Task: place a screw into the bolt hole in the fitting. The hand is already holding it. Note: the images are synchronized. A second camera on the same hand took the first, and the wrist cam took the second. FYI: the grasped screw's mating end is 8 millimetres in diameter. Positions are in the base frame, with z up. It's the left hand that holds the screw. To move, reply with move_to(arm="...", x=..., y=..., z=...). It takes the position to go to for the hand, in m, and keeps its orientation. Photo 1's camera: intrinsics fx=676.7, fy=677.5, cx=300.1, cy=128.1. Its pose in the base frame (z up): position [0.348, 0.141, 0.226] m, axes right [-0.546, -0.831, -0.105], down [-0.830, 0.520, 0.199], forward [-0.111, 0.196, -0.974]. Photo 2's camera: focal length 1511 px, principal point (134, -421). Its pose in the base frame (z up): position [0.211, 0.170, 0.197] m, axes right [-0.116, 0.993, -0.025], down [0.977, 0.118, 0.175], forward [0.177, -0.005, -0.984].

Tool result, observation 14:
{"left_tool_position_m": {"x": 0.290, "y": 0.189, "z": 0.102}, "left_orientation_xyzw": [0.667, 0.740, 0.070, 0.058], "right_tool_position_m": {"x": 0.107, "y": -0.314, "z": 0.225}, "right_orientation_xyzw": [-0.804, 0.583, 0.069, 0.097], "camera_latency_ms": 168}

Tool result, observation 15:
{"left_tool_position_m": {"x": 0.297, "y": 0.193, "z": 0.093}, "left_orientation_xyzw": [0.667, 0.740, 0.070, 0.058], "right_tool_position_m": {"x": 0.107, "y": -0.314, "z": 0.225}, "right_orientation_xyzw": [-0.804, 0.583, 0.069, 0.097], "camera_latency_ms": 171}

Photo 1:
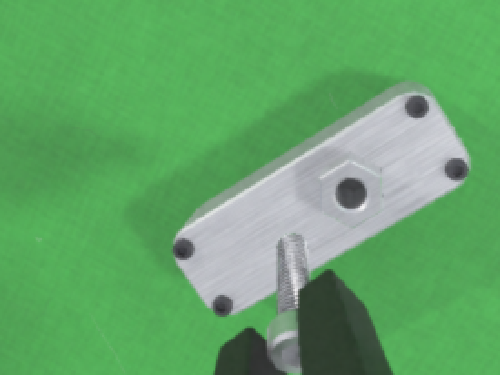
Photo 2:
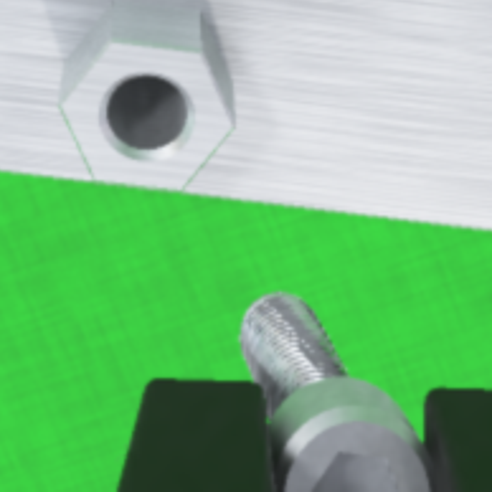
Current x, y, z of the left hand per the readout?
{"x": 0.297, "y": 0.193, "z": 0.093}
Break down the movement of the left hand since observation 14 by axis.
{"x": 0.007, "y": 0.004, "z": -0.009}
